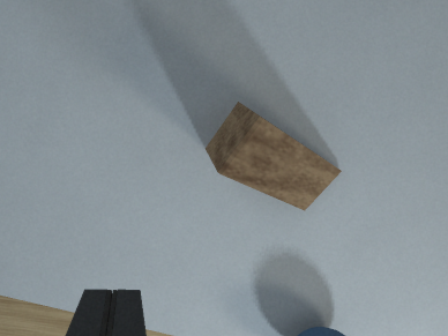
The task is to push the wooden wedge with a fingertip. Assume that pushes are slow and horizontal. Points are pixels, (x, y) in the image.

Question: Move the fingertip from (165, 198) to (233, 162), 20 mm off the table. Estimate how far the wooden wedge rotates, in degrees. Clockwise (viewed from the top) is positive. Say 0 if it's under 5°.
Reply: 18
